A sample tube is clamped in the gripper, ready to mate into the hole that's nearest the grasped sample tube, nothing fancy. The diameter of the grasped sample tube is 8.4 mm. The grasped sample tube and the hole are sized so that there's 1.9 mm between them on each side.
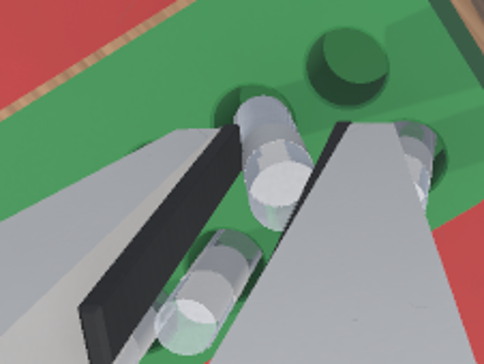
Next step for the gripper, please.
Swing the sample tube's rear end 17 deg left, pivoting on its leading end. Shift the sample tube 2 mm left. Then push it straight in.
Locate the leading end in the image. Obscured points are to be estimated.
[262, 121]
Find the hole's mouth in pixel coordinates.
[253, 124]
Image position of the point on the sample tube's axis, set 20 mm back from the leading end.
[273, 156]
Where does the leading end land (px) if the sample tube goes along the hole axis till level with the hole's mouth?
[264, 119]
